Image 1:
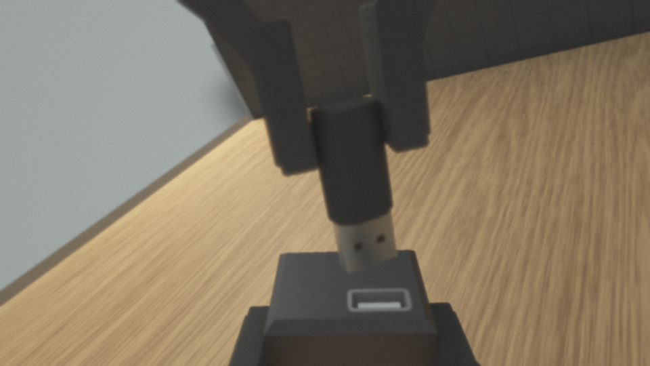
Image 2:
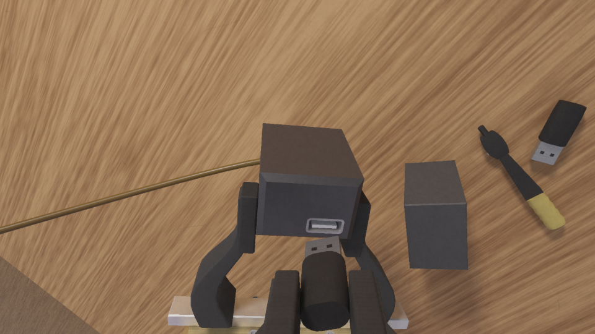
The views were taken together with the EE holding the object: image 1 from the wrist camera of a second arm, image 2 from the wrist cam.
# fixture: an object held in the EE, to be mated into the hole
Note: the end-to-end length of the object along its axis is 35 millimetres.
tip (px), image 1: (368, 260)
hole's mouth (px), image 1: (378, 299)
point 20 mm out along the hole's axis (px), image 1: (379, 228)
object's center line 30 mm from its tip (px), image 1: (346, 129)
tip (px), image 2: (323, 243)
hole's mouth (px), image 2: (325, 226)
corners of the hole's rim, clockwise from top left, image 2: (309, 219), (342, 221), (340, 232), (307, 230)
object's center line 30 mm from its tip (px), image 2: (324, 303)
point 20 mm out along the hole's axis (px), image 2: (332, 262)
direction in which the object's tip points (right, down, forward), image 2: [0.05, -0.36, 0.93]
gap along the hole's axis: 11 mm
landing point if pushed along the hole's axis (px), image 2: (319, 224)
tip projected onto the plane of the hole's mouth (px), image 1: (368, 297)

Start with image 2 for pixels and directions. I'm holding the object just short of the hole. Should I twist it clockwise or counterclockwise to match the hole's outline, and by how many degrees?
Clockwise, 21 degrees.

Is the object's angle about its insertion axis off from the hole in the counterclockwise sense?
Yes.

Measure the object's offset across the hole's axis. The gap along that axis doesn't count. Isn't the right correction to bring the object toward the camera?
No

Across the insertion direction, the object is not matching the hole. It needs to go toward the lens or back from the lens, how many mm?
Back from the lens, 1 mm.

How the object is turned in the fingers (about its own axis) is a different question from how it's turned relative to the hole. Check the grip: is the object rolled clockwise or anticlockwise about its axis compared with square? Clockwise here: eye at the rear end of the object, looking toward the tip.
anticlockwise

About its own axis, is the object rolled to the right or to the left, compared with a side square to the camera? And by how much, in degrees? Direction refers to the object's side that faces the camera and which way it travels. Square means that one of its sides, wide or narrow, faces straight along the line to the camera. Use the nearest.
left, 12°

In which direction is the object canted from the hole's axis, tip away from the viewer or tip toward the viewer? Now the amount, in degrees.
away, 8°

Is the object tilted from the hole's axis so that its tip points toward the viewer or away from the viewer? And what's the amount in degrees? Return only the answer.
away, 8°

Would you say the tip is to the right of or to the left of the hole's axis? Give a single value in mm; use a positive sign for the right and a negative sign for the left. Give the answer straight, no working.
-2

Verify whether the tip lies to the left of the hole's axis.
yes

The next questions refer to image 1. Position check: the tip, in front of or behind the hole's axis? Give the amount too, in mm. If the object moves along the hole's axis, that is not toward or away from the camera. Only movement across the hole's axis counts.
0 mm
